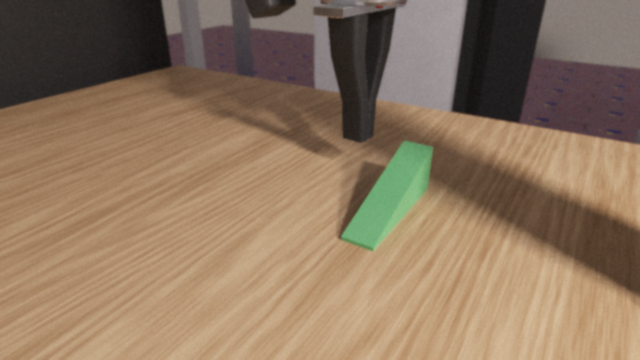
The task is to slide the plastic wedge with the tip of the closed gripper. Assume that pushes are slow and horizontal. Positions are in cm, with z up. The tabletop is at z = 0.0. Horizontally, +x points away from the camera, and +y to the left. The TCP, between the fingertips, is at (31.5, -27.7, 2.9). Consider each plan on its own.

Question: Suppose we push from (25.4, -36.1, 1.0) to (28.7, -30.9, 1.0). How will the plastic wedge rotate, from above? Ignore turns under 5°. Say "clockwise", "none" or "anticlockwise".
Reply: anticlockwise

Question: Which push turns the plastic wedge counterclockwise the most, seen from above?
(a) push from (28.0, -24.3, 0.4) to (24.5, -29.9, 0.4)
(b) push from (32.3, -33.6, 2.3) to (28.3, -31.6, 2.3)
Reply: (a)

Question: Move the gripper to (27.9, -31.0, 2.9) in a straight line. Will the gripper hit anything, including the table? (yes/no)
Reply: yes
